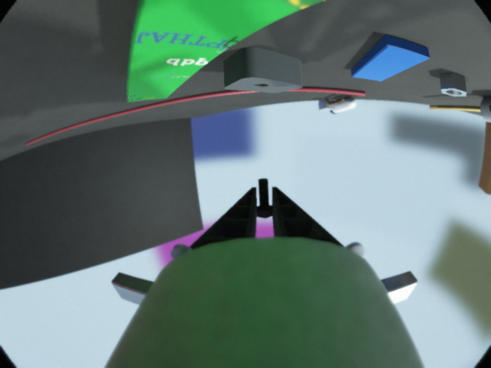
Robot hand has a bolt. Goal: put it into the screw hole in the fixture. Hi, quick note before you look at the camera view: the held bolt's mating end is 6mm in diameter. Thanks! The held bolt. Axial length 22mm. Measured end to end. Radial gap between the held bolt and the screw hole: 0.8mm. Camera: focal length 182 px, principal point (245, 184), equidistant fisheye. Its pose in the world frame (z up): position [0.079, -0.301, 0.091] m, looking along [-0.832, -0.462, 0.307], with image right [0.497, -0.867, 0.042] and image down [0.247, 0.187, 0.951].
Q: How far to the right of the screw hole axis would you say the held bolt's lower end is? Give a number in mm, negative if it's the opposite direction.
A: 0
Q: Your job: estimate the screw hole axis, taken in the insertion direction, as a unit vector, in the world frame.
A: [0.00, 0.00, -1.00]
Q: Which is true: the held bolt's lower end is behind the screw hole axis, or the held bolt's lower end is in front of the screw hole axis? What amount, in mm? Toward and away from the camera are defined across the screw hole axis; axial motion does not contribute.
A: Hard to tell from this view: probably between 6 mm in front and 5 mm behind. A closer look or another angle would help.
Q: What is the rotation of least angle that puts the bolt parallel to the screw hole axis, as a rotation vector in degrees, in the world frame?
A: [-1, -2, 0]
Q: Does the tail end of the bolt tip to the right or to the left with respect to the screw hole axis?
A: Right
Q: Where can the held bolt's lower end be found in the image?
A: (263, 179)
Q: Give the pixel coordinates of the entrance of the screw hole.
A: (260, 85)
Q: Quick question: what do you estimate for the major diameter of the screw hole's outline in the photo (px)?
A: 15 px
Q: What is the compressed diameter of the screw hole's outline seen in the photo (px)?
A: 3 px
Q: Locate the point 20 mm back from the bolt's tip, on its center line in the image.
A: (264, 211)
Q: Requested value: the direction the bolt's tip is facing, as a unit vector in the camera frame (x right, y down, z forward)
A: [-0.08, -0.96, -0.29]
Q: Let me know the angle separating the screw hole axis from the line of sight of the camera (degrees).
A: 77.2°
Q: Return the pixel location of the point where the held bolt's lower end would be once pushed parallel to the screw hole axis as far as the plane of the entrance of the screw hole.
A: (260, 86)
